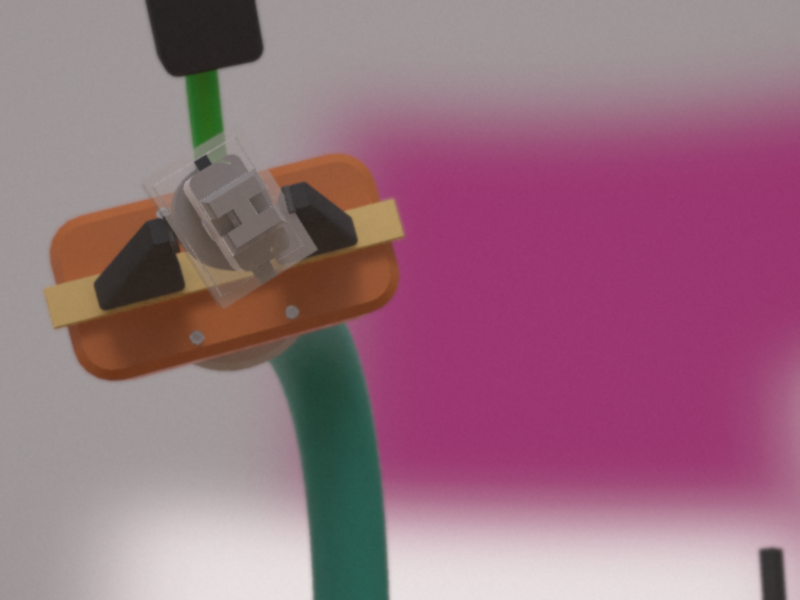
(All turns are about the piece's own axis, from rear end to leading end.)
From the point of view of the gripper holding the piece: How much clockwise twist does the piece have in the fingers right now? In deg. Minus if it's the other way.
17
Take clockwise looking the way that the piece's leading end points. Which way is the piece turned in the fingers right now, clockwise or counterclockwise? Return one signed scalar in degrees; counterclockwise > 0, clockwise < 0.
-17
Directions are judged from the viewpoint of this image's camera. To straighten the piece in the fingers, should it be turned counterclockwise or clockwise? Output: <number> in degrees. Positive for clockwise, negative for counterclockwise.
17
